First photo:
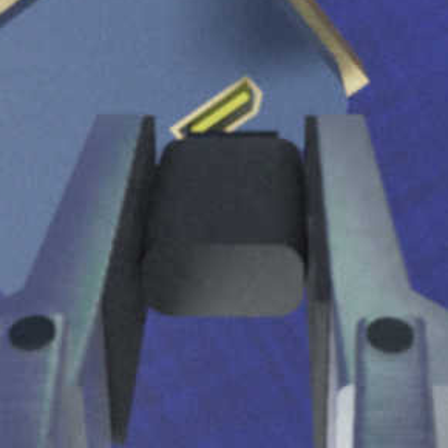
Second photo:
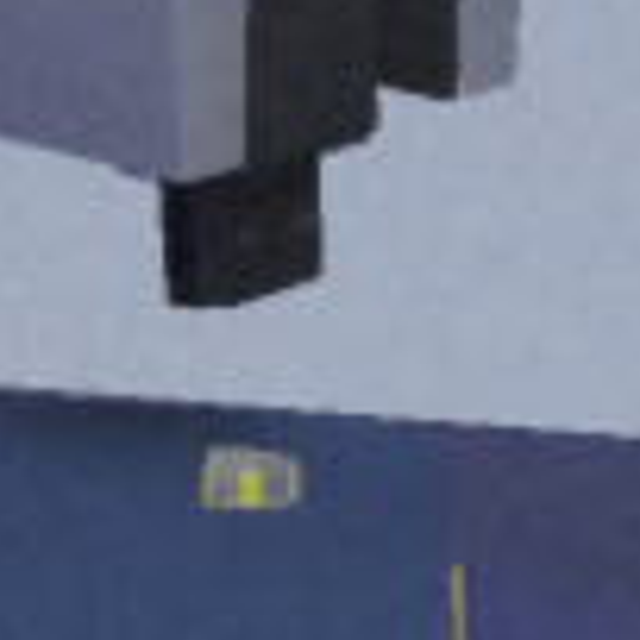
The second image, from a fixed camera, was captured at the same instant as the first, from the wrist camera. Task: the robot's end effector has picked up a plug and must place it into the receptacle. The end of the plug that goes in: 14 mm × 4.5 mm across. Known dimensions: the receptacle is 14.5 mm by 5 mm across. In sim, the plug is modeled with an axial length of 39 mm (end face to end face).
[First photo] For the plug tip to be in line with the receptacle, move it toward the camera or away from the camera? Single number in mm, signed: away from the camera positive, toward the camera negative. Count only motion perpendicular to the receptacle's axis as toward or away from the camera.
+1.6
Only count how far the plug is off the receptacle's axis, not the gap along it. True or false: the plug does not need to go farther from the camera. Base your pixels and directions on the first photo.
False
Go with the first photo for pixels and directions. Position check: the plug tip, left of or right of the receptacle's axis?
right
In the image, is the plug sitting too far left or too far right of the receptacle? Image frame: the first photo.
Right
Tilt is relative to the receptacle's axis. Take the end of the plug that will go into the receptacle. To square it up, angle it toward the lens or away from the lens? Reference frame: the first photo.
Toward the lens
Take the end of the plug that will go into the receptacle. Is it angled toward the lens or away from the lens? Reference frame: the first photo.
Away from the lens
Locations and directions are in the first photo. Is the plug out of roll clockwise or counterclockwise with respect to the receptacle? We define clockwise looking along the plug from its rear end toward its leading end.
clockwise
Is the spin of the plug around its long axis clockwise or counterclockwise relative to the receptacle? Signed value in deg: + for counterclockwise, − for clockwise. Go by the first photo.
-37
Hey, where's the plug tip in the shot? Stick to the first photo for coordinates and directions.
[233, 143]
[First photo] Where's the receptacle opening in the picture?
[220, 116]
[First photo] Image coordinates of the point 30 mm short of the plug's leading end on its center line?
[225, 242]
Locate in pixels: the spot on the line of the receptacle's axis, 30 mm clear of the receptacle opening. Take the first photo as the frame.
[222, 215]
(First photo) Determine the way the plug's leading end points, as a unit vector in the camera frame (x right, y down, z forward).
[0.02, -0.27, 0.96]
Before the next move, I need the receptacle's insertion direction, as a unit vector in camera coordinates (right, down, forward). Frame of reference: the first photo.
[-0.03, -0.34, 0.94]
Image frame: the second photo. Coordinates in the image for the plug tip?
[255, 288]
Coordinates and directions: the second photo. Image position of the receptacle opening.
[251, 479]
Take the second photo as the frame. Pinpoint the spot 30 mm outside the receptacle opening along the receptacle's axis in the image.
[266, 29]
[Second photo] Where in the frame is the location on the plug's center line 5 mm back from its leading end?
[251, 214]
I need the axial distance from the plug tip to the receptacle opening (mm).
12.4 mm
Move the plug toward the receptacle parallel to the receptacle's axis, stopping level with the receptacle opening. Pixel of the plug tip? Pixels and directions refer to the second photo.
[249, 470]
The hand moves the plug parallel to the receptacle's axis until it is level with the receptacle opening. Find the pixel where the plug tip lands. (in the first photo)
[231, 106]
